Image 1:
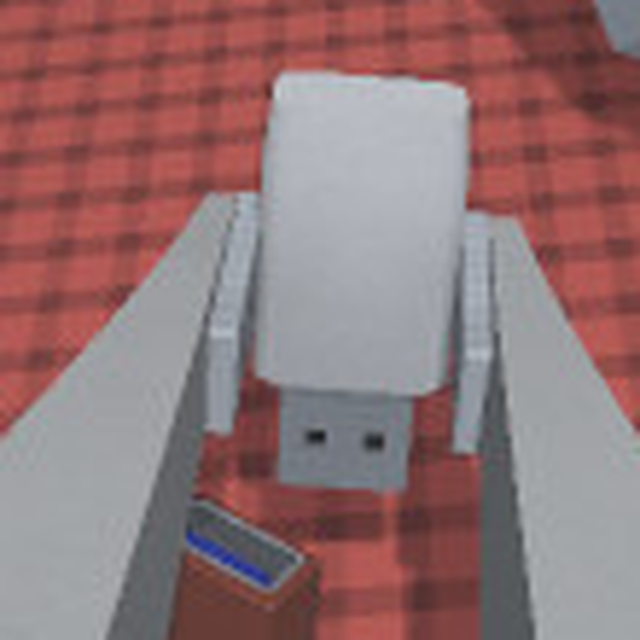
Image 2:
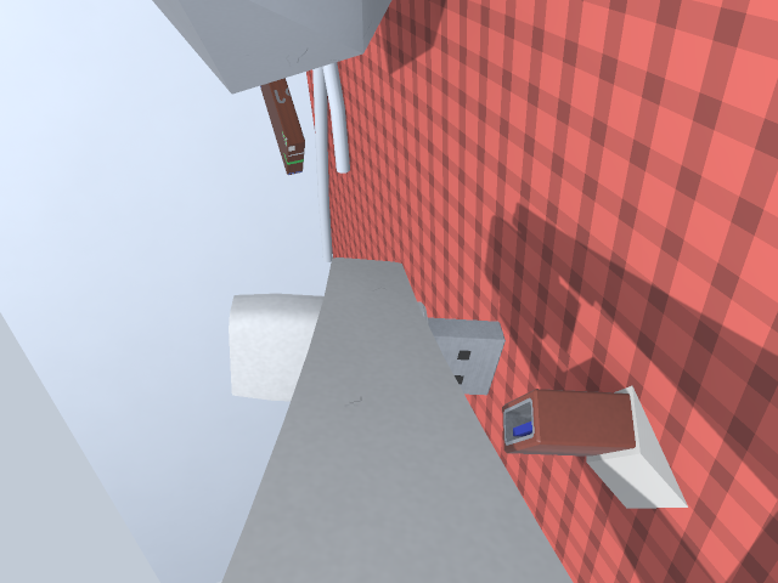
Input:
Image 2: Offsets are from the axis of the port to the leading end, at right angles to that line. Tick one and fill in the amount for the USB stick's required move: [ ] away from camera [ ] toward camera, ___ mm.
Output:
Away from camera, 4 mm
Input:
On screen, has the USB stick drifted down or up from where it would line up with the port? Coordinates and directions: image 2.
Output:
Up
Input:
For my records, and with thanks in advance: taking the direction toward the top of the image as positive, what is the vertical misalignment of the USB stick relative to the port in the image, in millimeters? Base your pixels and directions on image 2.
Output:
+10 mm
